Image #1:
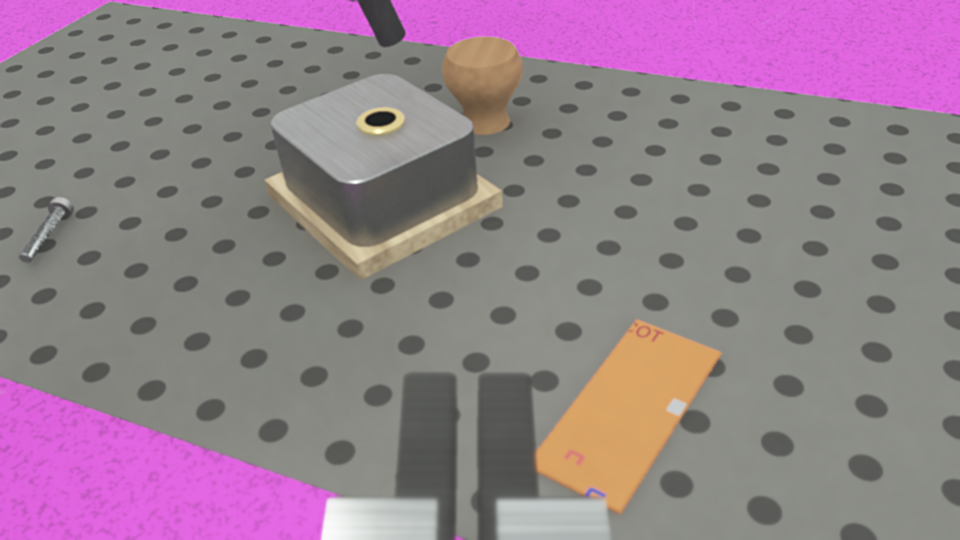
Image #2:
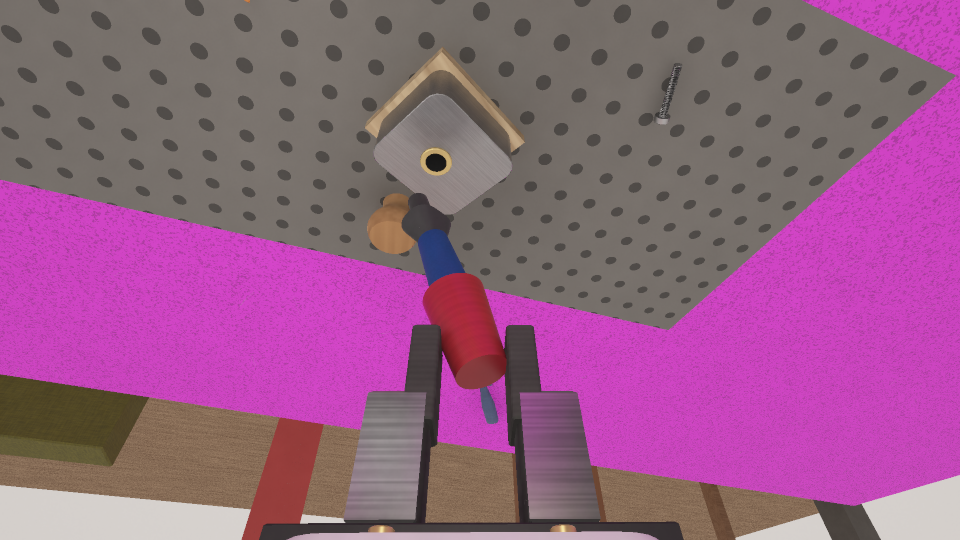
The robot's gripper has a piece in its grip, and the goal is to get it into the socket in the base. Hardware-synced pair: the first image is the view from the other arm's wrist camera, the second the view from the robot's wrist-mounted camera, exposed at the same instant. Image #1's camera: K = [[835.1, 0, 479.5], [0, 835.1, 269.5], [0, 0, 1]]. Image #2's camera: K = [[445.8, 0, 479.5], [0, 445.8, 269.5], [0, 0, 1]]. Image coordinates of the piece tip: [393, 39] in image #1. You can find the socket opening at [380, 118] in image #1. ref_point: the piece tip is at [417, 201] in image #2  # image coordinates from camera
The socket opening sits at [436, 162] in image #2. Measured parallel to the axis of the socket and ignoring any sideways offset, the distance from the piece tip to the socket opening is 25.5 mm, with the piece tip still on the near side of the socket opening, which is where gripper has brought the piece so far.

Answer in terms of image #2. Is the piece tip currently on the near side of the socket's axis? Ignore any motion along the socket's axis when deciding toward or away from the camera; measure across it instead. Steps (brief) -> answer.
Image #2: leading end at [417, 201], socket at [436, 162]
Image #1: leading end at [393, 39], socket at [380, 118]
Let g be the gap along the axis, d the offset away from image #2's camera, and s the offset to the right in image #2
s ≈ -6.2 mm
In image #2 it looks 17.7 mm out along the axis: 0.56 g + 0.83 d + 0.02 s = 17.7
In image #1 it looks 23.0 mm out along the axis: 0.87 g + 0.45 d + 0.2 s = 23.0
Solving: g = 25.7 mm, d = 4.1 mm
=> No
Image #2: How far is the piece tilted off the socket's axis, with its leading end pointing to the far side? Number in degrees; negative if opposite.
+7
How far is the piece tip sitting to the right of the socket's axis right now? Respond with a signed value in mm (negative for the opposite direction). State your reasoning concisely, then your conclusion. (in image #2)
Leading end at [417, 201], socket at [436, 162]
Gap along the axis ≈ 25.5 mm
Pushed straight in, it lands at [422, 168]
Its miss has a component of 13.0 px left
Scale that way ≈ 2.08 px/mm
Offset = 13.0 / 2.08 = 6.2 mm
=> -6.2
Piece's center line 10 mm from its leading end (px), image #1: [378, 9]
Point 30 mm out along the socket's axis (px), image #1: [366, 29]
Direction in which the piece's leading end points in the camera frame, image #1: [0.36, 0.68, 0.64]
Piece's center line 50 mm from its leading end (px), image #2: [445, 273]
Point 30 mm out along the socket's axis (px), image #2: [431, 201]
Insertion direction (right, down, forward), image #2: [-0.01, -0.73, 0.68]
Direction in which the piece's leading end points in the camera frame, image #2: [-0.30, -0.65, 0.70]
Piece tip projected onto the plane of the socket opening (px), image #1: [403, 113]
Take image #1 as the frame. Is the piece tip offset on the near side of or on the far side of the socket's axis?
Far side
